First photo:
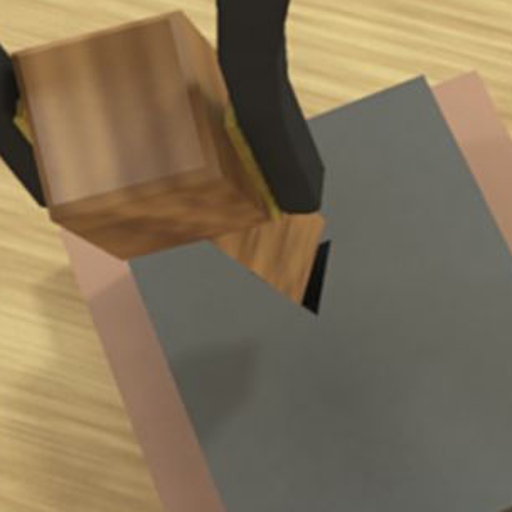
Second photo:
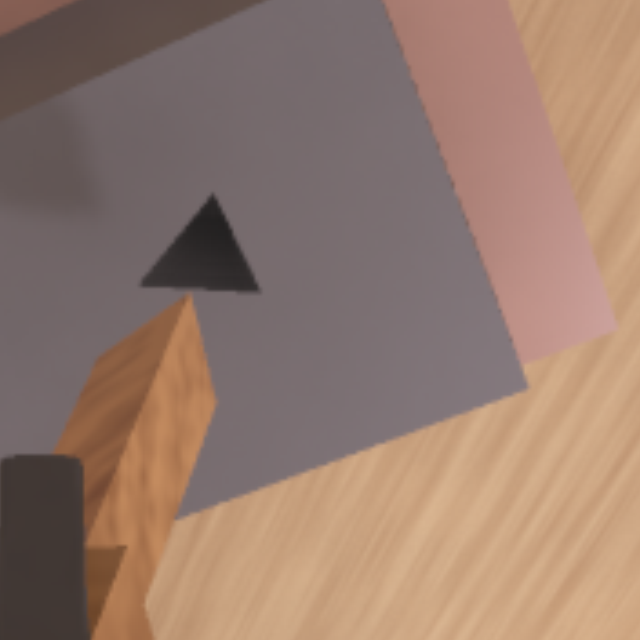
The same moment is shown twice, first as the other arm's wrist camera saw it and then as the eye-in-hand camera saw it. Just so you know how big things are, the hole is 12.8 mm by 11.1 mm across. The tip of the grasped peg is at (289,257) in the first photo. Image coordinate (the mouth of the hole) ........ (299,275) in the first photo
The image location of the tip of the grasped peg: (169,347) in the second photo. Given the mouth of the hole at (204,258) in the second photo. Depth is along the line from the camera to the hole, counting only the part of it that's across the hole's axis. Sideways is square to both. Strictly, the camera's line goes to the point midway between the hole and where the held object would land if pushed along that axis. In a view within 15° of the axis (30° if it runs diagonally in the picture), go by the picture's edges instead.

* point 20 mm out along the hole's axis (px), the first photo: (264,204)
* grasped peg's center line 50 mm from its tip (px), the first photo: (153,145)
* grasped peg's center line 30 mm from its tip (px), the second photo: (91,537)
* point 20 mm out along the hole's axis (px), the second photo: (219,371)
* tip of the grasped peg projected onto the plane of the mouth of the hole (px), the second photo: (162,275)
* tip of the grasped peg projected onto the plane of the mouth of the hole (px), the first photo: (311,300)
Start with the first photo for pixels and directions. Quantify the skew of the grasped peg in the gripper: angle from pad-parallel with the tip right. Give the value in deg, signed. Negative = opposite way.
1
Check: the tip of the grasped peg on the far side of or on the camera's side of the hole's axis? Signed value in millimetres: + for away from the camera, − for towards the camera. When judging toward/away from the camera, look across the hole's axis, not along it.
-4.6
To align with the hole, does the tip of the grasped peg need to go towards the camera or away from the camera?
away
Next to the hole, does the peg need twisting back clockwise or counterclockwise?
counterclockwise
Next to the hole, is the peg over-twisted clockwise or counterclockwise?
clockwise
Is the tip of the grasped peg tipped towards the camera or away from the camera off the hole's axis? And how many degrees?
away, 13 deg
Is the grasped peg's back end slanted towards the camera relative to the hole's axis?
yes
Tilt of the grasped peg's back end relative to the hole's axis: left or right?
left
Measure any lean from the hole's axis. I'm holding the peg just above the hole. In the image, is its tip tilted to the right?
Yes
